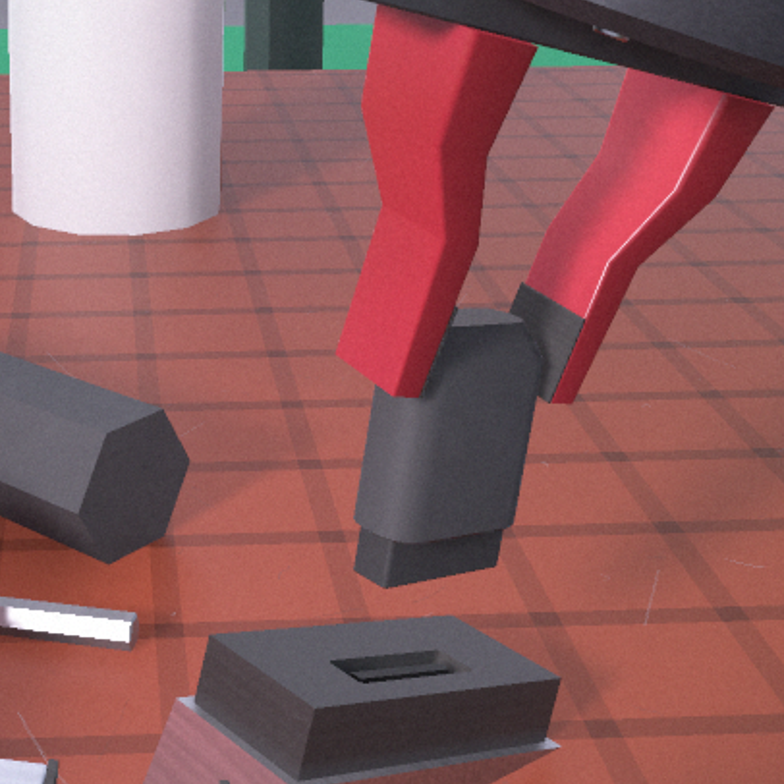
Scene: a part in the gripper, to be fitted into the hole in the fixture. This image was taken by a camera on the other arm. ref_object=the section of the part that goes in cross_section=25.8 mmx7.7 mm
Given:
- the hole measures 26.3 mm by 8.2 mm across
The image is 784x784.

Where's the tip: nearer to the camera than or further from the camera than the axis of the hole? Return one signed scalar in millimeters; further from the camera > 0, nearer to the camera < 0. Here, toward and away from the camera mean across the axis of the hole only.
-1.0
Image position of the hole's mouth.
(402, 666)
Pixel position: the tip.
(426, 568)
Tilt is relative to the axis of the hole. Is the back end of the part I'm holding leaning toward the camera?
Yes.
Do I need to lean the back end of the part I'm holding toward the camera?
No.
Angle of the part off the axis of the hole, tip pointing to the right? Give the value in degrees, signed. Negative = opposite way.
4
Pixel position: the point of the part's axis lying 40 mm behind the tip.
(467, 327)
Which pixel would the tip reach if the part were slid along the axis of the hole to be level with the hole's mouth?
(401, 668)
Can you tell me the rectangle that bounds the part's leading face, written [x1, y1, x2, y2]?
[350, 549, 499, 590]
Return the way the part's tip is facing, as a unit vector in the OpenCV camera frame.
[-0.13, 0.97, 0.20]
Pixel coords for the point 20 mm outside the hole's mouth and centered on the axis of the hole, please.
(431, 549)
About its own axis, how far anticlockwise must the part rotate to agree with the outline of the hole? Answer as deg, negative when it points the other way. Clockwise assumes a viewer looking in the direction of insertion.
0
